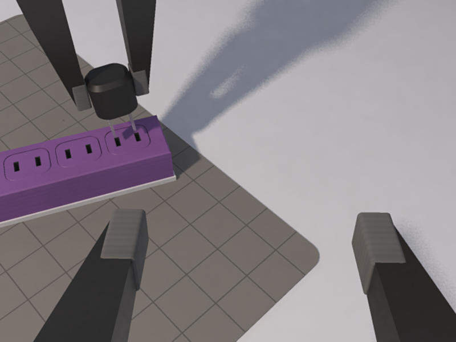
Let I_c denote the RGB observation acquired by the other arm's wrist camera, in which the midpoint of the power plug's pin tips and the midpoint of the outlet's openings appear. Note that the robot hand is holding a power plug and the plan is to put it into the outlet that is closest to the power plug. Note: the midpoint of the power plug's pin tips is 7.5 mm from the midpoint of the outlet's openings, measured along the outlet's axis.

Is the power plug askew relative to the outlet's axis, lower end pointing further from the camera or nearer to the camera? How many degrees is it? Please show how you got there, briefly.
If it were straight, the power plug would be seen about 45° from end-on
It's seen about 48° from end-on
Its top leans 48 - 45 = 3° further from the camera, so its lower end points nearer to the camera
Final answer: 3 degrees nearer
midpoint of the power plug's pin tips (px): [124, 131]
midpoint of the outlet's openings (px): [127, 139]
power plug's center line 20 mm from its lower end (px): [116, 106]
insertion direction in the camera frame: [-0.01, 0.64, 0.77]
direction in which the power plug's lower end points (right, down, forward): [0.08, 0.66, 0.75]
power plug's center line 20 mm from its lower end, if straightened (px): [119, 107]
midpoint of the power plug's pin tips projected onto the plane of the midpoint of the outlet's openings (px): [126, 139]
